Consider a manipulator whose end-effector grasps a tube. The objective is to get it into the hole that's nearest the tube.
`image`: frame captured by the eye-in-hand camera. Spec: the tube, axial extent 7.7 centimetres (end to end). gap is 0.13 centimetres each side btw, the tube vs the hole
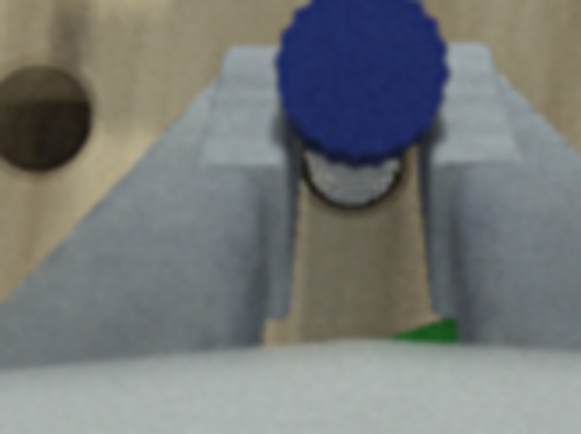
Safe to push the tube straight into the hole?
Yes. It's lined up and straight, so push it straight in.
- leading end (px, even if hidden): [352, 162]
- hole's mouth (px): [351, 154]
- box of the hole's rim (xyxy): [296, 100, 406, 209]
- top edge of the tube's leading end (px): [352, 123]
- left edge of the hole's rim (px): [296, 154]
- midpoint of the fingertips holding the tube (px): [358, 114]
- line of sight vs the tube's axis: 5°
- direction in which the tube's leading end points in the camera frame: [0.00, 0.07, 1.00]
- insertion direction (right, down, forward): [0.01, 0.08, 1.00]
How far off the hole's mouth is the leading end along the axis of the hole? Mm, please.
Unclear when looking along the axis: roughly 0 to 4 mm. A side view would help.
